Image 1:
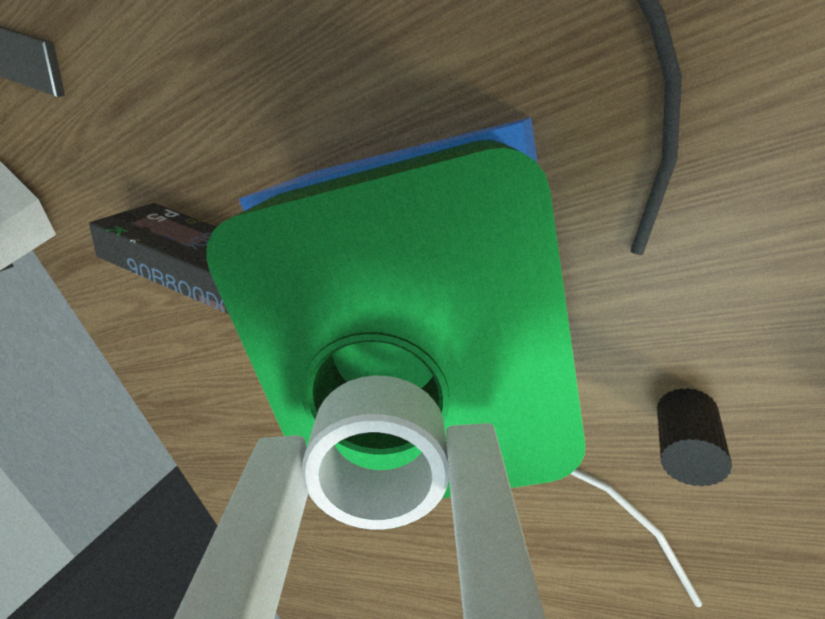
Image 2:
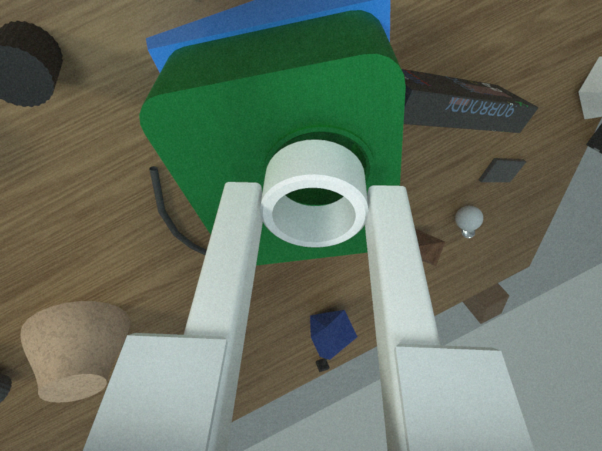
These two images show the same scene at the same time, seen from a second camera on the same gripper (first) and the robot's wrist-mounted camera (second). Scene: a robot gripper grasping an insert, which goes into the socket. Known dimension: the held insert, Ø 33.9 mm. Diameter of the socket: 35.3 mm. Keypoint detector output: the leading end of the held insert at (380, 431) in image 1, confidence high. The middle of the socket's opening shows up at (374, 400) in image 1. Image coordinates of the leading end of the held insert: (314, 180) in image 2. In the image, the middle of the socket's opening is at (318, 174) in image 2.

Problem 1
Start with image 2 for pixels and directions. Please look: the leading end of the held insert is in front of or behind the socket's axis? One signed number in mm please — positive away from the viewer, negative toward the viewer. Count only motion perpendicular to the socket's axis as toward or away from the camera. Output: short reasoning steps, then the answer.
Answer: Image 2: leading end at (314, 180), socket at (318, 174)
Image 1: leading end at (380, 431), socket at (374, 400)
Let g be the gap along the axis, d the offset away from image 2's camera, and s the offset to the right in image 2
s ≈ -1.6 mm
In image 2 it looks 1.9 mm out along the axis: 0.67 g + 0.74 d + 0.01 s = 1.9
In image 1 it looks 7.4 mm out along the axis: 0.58 g - 0.76 d + 0.29 s = 7.4
Solving: g = 7.8 mm, d = -4.4 mm
Answer: -4.4

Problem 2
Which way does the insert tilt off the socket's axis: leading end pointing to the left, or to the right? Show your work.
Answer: Leading end at (314, 180)
10 mm back along its center line: (314, 201)
If it were straight, that would be at (315, 201)
The difference has a component of 1.8 px to the left
At about 3.07 px/mm, that's 1.8 / 3.07 = 0.6 mm
Its rear end leans asin(0.6 / 10) = 3° that way, so its leading end points to the right
Answer: right

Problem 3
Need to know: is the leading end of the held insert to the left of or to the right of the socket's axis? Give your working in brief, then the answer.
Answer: Leading end at (314, 180), socket at (318, 174)
Gap along the axis ≈ 7.7 mm
Pushed straight in, it lands at (313, 166)
Its miss has a component of 4.4 px to the left
Scale that way ≈ 2.75 px/mm
Offset = 4.4 / 2.75 = 1.6 mm
Answer: left

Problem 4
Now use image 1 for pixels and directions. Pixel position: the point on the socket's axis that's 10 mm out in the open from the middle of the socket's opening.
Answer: (369, 423)

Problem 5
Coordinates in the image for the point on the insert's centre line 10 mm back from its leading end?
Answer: (377, 457)

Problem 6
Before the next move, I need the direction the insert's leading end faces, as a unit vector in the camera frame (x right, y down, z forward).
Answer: [0.00, -0.39, 0.92]

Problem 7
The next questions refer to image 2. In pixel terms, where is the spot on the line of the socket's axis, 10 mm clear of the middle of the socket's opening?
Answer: (320, 194)

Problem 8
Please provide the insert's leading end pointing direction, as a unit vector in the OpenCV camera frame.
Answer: [0.05, -0.77, 0.63]

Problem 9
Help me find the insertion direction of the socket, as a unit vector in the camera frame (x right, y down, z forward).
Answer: [-0.01, -0.77, 0.64]

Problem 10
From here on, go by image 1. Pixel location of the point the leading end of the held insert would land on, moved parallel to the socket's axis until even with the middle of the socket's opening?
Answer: (383, 413)

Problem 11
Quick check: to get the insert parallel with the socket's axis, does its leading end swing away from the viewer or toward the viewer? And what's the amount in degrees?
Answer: toward, 1°

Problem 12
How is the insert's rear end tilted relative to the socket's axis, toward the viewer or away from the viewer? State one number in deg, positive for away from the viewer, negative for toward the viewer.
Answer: -1
